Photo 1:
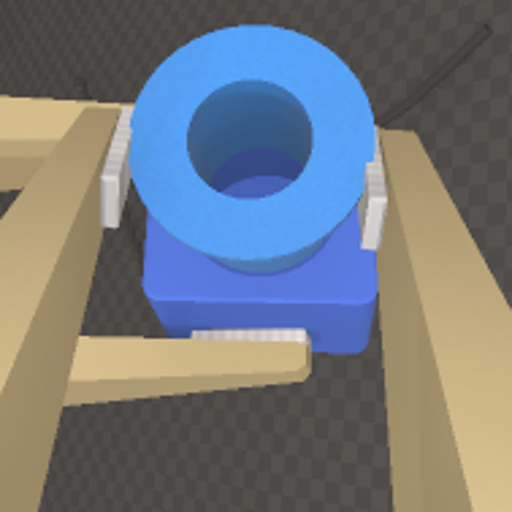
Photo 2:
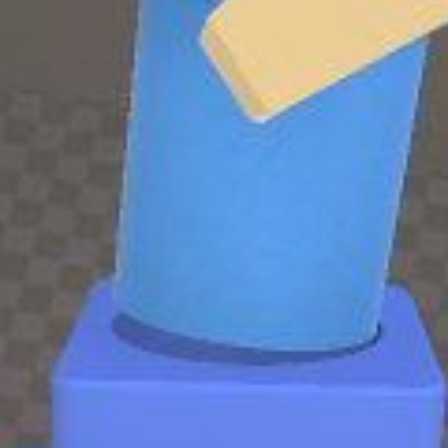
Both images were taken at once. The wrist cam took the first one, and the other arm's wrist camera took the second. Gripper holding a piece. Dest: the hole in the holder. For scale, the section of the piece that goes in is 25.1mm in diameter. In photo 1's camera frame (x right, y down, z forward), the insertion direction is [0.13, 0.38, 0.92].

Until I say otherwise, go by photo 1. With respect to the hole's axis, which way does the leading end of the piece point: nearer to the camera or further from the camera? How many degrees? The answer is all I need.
Further, 6.0°
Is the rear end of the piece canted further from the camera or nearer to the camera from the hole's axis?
Nearer
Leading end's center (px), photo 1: (260, 197)
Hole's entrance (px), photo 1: (260, 202)
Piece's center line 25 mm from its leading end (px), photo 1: (251, 148)
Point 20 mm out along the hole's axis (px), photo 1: (253, 151)
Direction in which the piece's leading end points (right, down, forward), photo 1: [0.13, 0.28, 0.95]
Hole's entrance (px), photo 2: (246, 326)
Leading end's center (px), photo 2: (244, 311)
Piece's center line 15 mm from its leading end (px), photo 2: (266, 147)
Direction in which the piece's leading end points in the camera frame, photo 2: [-0.12, 0.89, 0.43]
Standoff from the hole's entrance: 1 mm
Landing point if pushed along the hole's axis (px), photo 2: (244, 326)
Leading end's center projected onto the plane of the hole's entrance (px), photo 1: (260, 200)
